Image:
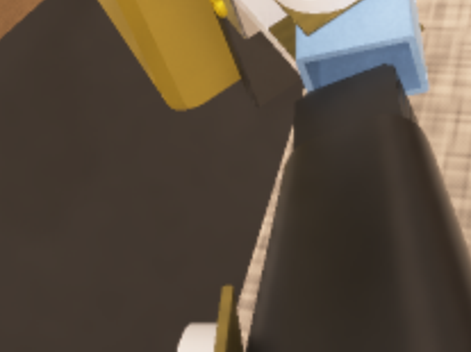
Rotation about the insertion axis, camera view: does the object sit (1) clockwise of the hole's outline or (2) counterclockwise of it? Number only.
2

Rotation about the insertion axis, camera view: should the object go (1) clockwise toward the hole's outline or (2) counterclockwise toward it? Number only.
1

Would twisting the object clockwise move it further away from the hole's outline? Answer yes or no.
No

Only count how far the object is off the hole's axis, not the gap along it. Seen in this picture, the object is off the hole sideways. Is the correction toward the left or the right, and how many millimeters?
Toward the right, 2 mm

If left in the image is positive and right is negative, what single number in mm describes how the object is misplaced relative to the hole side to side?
+2 mm

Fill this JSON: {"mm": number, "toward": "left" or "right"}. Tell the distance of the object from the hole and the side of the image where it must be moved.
{"mm": 2, "toward": "right"}

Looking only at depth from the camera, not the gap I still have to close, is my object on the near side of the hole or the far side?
It's on the near side.

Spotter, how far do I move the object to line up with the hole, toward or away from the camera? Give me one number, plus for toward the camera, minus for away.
-1 mm

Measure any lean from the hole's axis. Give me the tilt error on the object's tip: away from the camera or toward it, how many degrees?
Away from the camera, 17°

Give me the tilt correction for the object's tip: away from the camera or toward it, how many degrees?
Toward the camera, 17°

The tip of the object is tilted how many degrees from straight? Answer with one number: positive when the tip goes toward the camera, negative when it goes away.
-17°
